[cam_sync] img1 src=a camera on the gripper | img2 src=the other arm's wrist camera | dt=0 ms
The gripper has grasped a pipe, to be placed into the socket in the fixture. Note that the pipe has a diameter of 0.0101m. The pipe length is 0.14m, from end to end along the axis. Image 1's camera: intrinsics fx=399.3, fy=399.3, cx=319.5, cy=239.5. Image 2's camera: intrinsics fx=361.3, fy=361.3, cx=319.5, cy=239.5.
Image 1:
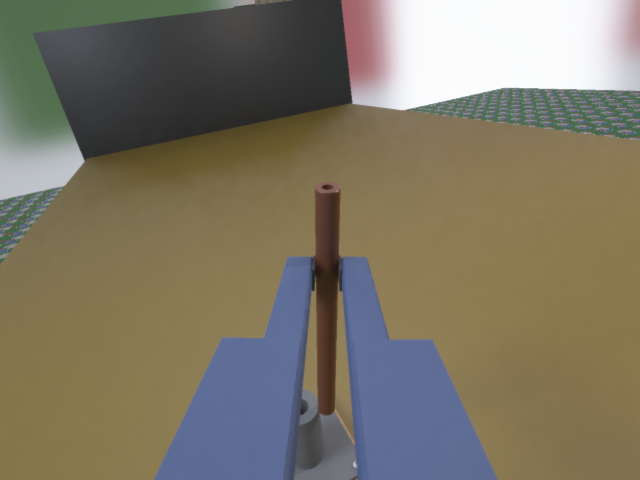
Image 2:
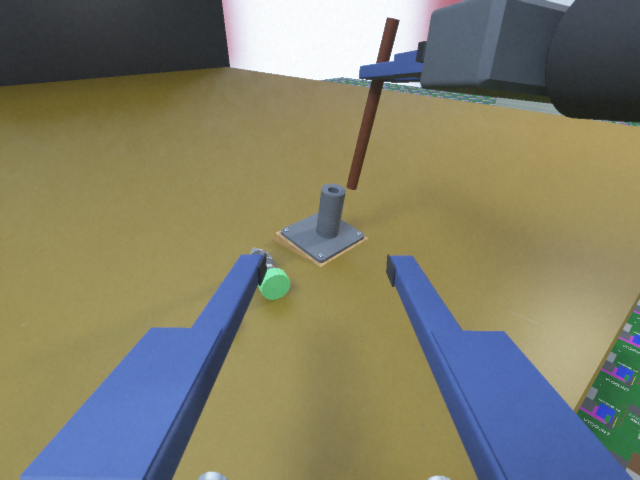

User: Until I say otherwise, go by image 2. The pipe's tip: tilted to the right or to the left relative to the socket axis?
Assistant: Left
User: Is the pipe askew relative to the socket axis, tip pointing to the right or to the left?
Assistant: Left
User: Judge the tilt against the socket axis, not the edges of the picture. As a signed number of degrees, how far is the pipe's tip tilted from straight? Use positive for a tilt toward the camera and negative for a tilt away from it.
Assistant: +3°
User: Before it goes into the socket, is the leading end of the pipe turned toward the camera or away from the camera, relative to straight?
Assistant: toward
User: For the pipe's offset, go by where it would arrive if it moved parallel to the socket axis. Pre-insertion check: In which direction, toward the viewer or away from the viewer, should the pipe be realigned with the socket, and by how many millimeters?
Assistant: Toward the viewer, 4 mm
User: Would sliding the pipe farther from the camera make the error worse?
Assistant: Yes
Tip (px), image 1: (326, 407)
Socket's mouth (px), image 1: (299, 406)
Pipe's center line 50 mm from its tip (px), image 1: (326, 347)
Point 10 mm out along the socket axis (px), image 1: (297, 396)
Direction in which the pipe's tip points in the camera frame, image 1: [0.00, 0.84, 0.54]
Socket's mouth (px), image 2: (333, 189)
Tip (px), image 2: (351, 187)
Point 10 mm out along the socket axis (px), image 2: (335, 180)
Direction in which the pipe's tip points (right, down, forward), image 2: [-0.17, 0.80, 0.57]
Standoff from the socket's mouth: 3 mm
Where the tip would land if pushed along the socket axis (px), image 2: (350, 190)
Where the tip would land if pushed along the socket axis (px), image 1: (326, 411)
